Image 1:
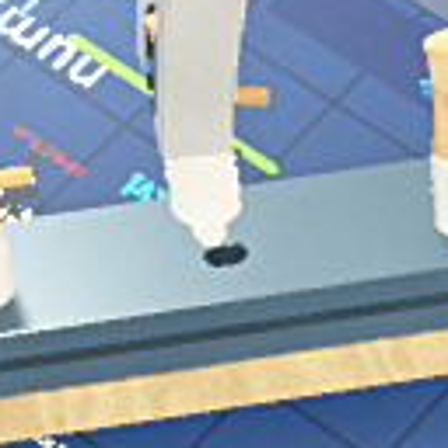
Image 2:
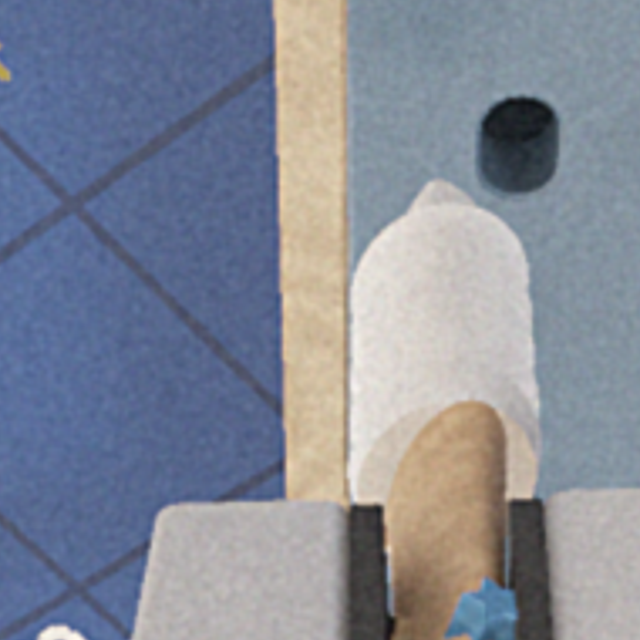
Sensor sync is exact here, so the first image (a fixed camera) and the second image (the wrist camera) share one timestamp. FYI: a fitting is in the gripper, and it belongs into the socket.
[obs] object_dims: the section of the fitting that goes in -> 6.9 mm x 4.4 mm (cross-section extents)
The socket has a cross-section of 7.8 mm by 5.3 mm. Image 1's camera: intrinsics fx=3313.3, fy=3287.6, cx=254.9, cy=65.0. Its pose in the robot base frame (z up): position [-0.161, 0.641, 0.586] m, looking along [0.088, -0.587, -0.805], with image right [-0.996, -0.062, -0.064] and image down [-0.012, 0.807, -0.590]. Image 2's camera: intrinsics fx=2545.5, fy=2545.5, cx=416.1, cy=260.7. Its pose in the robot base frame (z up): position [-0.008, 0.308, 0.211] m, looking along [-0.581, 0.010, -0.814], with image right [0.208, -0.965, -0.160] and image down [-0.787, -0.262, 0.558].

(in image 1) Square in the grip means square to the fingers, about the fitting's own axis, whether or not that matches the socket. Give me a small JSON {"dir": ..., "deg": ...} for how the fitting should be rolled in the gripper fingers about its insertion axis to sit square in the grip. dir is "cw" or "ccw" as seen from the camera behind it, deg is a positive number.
{"dir": "ccw", "deg": 19}
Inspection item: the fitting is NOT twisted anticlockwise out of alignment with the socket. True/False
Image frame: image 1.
True
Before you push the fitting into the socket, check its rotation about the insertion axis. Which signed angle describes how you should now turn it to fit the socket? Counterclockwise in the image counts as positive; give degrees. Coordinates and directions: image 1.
+16°
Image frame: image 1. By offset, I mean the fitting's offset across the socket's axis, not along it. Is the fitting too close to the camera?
Yes.
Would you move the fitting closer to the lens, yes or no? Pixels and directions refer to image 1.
No
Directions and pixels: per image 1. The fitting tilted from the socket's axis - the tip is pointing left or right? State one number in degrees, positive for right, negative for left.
0
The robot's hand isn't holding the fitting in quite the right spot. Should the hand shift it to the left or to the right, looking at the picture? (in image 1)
It should shift it to the right.
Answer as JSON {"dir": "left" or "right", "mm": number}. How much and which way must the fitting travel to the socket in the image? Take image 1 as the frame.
{"dir": "right", "mm": 2.2}
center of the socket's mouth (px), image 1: [225, 254]
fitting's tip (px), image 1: [211, 243]
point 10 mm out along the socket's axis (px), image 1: [220, 217]
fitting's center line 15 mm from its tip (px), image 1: [203, 187]
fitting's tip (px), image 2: [436, 198]
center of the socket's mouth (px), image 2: [519, 148]
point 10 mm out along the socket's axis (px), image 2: [526, 230]
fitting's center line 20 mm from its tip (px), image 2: [442, 388]
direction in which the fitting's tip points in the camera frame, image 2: [-0.01, -0.57, 0.82]
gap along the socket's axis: 9.8 mm
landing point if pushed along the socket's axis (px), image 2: [434, 119]
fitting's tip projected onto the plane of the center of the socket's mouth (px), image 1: [216, 278]
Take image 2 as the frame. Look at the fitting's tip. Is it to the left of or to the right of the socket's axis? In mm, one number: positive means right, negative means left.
-5.7
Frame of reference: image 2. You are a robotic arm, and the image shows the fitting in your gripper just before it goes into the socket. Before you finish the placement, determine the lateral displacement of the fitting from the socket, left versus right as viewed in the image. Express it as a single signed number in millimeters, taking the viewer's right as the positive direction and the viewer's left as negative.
-5.7 mm
